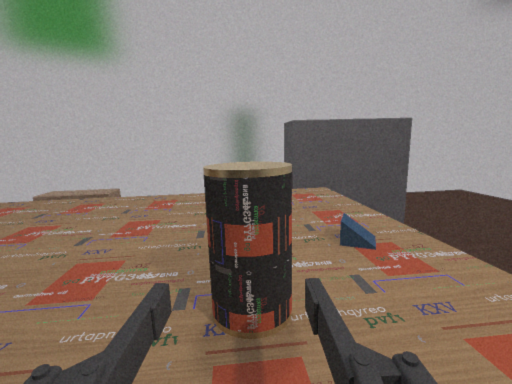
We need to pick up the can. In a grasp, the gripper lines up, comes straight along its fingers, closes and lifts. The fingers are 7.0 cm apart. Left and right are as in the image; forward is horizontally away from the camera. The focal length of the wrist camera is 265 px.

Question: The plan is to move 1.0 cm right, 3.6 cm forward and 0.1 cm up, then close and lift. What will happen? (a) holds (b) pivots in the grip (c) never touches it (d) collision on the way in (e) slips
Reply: c

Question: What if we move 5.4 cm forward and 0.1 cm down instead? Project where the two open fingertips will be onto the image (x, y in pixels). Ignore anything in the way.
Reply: (194, 255) and (291, 252)

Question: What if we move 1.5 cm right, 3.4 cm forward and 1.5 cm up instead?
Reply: (209, 244) and (318, 241)

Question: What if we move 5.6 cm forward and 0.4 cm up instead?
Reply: (194, 248) and (290, 245)
